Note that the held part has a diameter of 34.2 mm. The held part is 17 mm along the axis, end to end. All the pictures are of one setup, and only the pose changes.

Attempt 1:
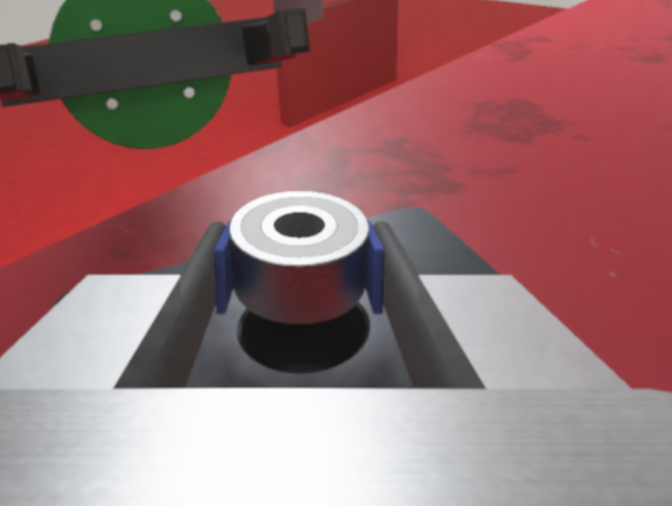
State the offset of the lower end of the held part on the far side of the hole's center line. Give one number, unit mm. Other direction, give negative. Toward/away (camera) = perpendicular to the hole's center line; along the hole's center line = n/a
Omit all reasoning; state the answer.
-2.1
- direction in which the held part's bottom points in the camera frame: [0.00, 0.87, 0.49]
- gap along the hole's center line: 16.8 mm

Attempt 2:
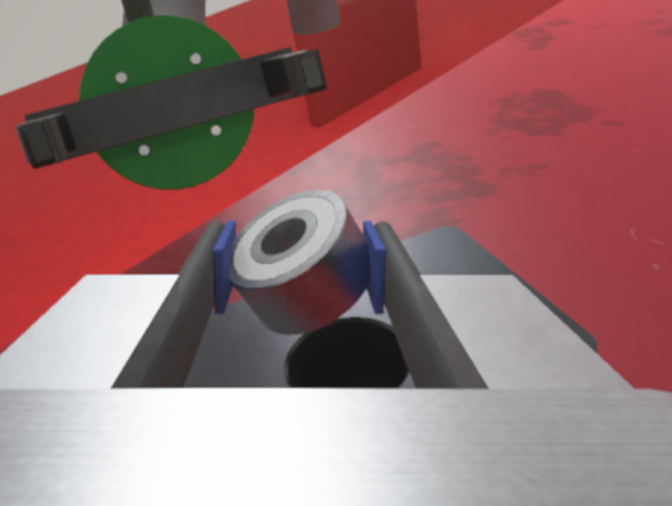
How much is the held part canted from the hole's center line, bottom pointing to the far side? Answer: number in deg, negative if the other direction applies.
+2.6
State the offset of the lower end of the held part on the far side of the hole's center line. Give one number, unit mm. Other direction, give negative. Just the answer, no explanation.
-1.3
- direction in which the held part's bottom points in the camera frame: [0.47, 0.73, 0.50]
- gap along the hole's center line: 29.9 mm

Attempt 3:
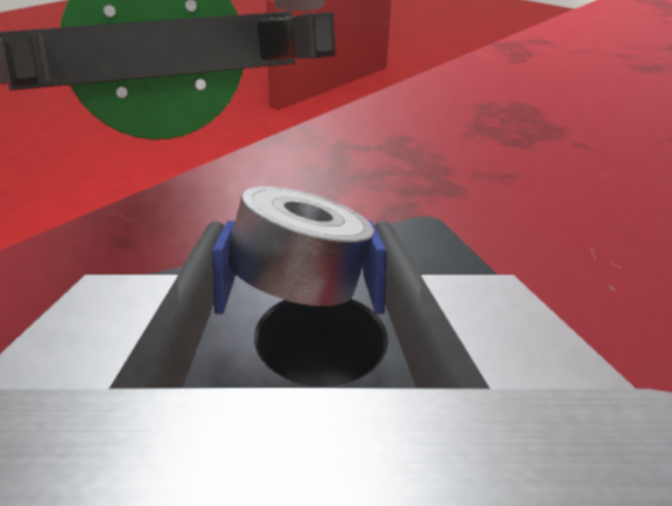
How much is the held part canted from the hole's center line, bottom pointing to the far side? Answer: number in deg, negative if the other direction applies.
-14.6
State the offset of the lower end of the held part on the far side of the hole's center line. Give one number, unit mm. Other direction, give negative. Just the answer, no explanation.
+0.1
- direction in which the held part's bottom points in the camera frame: [-0.26, 0.92, 0.28]
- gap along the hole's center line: 21.6 mm
